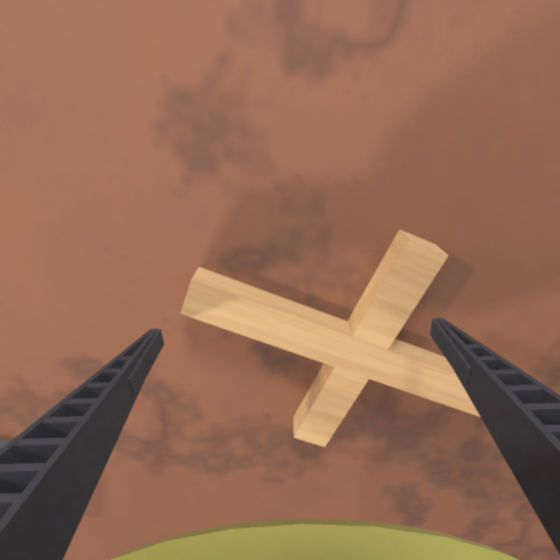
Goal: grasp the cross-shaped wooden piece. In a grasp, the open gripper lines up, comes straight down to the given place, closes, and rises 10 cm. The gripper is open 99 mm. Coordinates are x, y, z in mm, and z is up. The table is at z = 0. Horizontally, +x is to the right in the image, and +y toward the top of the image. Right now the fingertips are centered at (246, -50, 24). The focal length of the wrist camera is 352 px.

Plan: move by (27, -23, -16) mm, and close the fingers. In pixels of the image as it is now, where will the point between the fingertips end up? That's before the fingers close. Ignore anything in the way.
(353, 355)

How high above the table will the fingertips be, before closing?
8 mm

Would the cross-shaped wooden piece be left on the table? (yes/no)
no
